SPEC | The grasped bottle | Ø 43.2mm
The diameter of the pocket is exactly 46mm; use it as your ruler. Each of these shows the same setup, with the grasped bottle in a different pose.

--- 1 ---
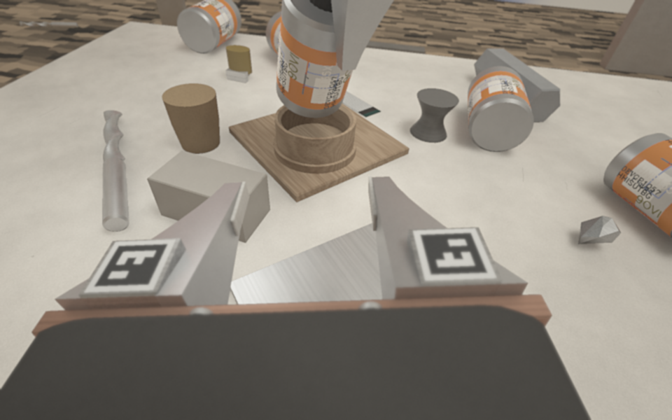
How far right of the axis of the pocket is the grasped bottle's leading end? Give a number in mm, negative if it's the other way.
-3.9

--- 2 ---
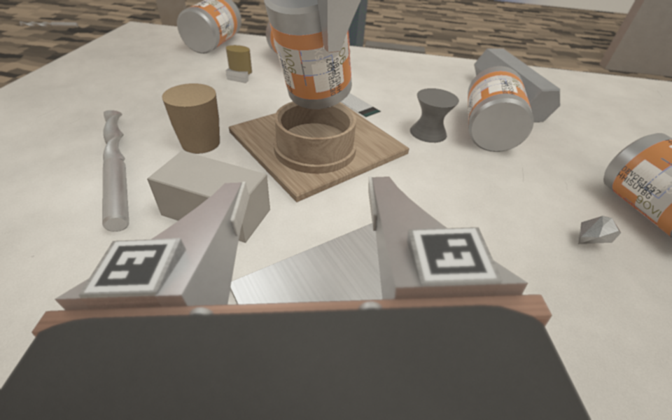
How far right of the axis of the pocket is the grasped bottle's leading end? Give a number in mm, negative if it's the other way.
2.5
